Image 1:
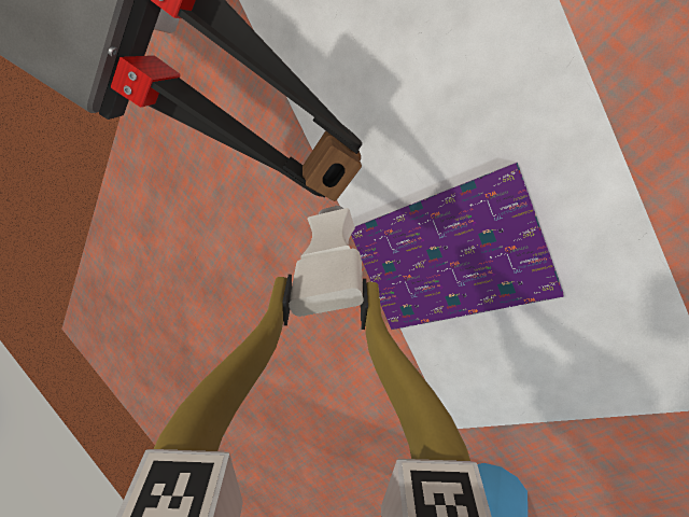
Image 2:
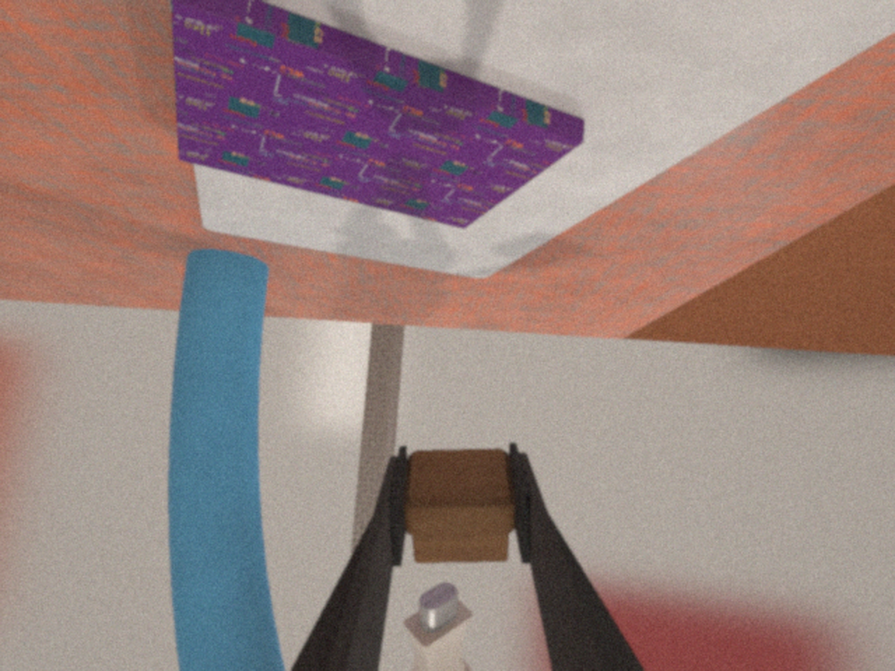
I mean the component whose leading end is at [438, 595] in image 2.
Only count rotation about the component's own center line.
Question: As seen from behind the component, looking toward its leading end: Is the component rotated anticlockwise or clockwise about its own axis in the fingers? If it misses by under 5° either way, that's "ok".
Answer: Anticlockwise
